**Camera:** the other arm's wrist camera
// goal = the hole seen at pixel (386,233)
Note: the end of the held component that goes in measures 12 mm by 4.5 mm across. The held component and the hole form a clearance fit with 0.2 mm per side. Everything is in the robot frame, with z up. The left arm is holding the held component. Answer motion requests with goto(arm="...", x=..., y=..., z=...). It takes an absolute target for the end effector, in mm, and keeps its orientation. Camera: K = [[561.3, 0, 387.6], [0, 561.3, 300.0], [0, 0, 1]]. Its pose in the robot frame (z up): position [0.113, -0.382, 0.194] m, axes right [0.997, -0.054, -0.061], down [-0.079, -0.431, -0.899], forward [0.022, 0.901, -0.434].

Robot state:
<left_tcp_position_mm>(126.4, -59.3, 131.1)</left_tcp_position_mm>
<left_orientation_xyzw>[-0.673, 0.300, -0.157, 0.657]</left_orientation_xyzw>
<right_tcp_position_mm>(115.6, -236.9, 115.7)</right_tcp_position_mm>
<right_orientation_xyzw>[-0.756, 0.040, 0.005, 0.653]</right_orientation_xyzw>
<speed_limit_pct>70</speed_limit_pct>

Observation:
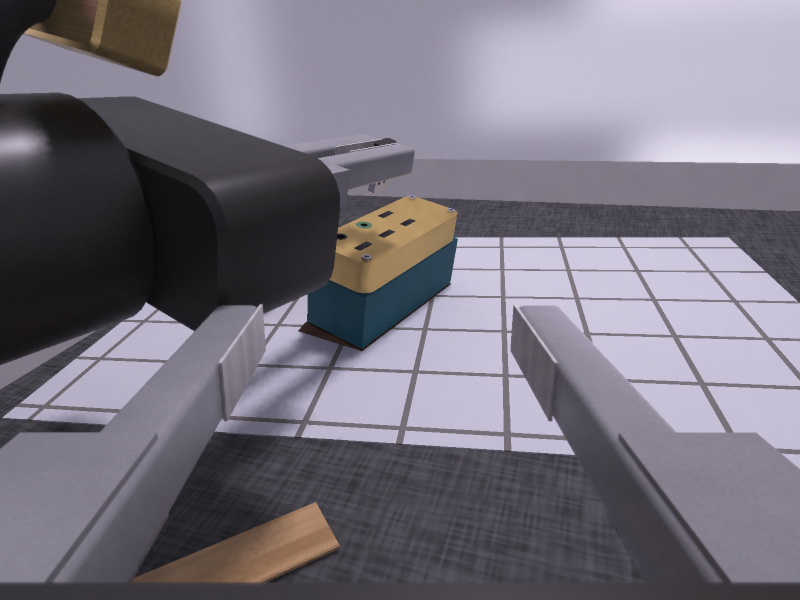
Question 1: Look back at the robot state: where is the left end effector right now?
(126.4, -59.3, 131.1)
